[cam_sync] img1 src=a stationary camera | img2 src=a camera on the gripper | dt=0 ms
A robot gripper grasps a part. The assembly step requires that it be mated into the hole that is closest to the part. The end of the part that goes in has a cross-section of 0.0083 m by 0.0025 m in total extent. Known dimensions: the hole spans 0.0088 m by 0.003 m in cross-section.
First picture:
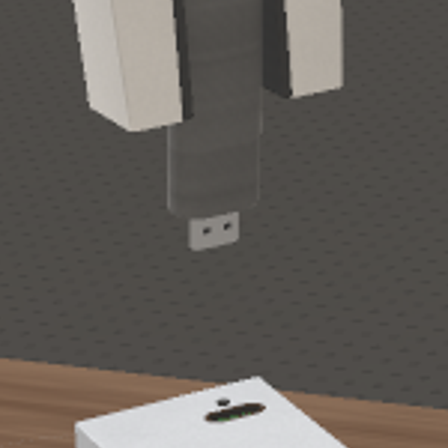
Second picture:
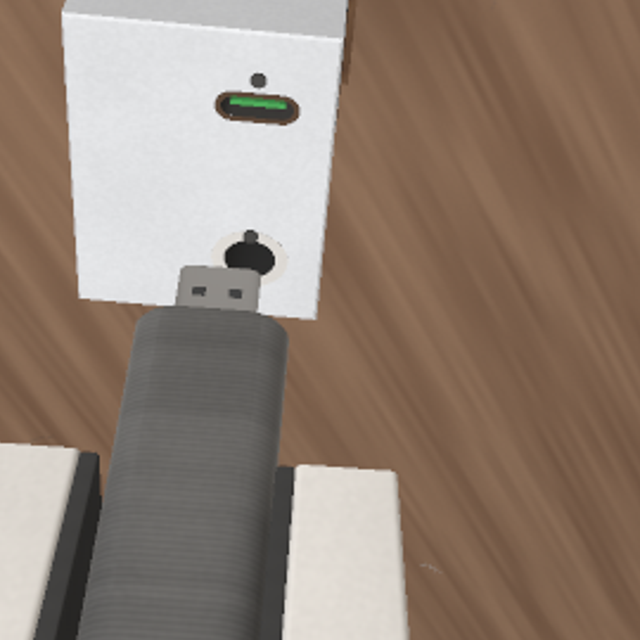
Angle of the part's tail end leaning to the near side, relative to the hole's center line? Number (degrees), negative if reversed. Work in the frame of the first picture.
7

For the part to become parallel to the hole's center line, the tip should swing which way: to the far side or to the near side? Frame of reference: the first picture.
Near side

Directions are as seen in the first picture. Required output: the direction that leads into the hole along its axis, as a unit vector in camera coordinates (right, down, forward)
[0.07, 0.95, 0.29]

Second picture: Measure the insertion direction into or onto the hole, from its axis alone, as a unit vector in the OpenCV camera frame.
[0.04, -0.61, 0.79]

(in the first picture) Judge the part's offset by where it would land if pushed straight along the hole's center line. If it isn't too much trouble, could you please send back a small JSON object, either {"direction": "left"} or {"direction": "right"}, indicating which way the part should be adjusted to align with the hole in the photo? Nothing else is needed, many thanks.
{"direction": "right"}

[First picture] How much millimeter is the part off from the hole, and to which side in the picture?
1.2 mm to the left

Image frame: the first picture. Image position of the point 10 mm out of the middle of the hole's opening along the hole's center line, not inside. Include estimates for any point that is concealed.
(230, 355)

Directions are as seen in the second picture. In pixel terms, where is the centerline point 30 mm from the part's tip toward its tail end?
(181, 554)

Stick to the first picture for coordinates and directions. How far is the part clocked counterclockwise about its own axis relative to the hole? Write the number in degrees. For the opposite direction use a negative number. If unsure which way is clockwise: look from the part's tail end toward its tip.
1

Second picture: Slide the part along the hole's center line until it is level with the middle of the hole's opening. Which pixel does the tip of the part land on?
(250, 99)

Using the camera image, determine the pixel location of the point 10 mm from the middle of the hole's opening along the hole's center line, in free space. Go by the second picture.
(248, 162)

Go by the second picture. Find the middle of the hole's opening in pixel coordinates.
(257, 108)

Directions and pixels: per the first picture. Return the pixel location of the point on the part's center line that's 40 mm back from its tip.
(213, 13)

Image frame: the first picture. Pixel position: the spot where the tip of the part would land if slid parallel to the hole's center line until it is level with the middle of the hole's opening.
(226, 411)

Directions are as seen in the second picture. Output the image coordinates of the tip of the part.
(220, 272)

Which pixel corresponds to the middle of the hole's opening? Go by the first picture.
(234, 413)

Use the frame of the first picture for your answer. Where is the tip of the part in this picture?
(213, 243)

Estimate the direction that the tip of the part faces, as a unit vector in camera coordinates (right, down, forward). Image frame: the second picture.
[0.04, -0.72, 0.70]

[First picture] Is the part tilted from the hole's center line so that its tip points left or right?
Left

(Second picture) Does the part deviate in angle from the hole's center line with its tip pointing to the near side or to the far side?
Near side

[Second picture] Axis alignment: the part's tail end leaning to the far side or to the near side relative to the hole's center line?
Far side

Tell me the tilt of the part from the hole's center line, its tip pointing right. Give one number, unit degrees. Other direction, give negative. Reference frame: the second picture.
-1

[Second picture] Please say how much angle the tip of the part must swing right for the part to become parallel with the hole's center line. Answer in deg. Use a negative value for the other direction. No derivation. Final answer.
1
